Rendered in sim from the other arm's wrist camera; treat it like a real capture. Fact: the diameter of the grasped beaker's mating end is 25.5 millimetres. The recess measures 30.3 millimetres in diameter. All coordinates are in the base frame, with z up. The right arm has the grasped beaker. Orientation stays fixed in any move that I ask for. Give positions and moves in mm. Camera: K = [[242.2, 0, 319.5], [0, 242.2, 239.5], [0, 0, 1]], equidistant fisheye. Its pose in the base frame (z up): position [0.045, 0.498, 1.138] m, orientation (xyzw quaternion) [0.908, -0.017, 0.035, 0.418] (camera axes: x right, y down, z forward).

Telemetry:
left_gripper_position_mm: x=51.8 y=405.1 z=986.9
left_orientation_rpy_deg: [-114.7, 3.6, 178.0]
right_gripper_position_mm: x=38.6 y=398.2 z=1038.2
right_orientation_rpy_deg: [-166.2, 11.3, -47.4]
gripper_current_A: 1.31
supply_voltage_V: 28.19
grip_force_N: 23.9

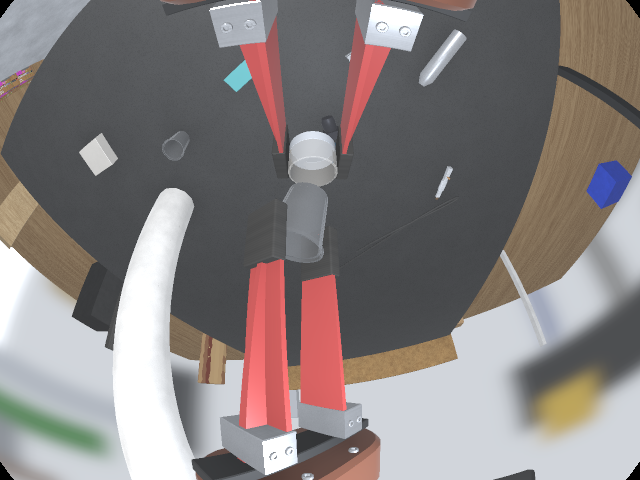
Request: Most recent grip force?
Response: 23.9 N

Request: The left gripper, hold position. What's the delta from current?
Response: x=0.0 y=0.0 z=0.0
